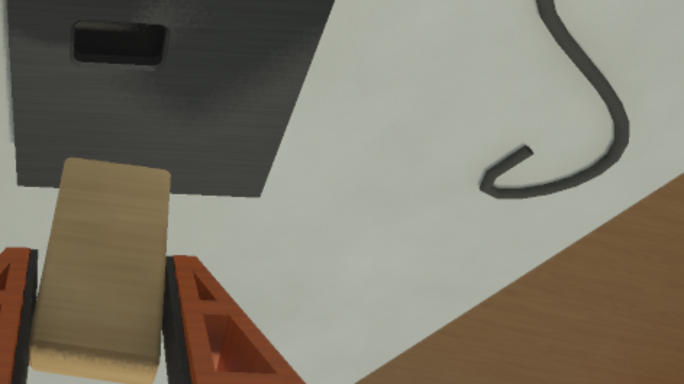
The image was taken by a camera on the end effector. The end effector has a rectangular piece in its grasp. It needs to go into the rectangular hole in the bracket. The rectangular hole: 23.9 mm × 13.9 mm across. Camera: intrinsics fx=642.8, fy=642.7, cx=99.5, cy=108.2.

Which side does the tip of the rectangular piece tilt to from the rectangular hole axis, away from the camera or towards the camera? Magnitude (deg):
Towards, 1 degree

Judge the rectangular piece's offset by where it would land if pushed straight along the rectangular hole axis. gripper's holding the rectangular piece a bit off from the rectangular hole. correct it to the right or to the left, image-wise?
to the right

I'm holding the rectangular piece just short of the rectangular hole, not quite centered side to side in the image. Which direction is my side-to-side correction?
Rightward.

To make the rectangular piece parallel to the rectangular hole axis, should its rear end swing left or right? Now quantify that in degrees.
Right, 6 degrees

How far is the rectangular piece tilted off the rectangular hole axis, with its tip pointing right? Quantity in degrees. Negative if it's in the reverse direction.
+6

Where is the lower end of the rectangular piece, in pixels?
(116, 179)

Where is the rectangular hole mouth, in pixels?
(119, 46)

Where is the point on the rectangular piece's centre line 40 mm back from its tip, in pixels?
(92, 362)

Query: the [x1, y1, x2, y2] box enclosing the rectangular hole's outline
[73, 22, 167, 68]

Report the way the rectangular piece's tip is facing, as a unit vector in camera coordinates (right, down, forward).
[0.12, -0.72, 0.69]

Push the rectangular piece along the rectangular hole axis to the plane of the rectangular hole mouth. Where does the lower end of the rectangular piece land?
(116, 49)
